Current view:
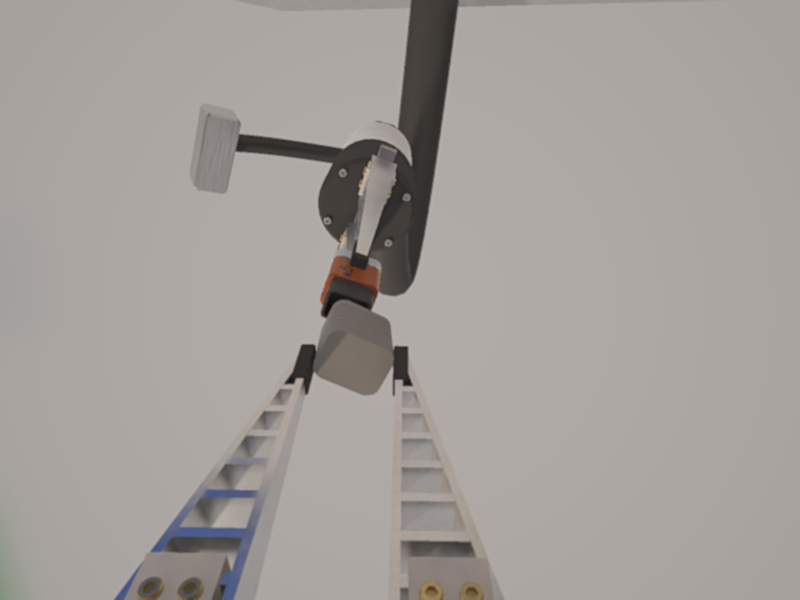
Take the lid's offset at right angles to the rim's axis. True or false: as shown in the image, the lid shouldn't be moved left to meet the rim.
False
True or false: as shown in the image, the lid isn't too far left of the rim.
True
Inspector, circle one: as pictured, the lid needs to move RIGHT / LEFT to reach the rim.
Left
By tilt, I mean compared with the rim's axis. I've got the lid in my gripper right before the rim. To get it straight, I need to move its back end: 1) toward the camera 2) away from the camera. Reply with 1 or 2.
2
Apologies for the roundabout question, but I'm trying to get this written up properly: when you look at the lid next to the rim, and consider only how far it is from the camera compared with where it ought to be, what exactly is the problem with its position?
It's too far from the camera
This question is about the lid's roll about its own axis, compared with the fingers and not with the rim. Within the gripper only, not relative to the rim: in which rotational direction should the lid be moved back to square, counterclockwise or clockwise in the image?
Counterclockwise
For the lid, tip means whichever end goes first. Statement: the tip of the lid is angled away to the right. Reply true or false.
false
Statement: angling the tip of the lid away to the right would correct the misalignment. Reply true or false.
true
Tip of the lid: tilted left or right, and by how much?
Left by 2°
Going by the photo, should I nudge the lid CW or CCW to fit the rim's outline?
Nudge it 7° CCW.
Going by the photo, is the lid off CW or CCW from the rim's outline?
It's off 7° CW.
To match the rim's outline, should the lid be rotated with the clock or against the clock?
against
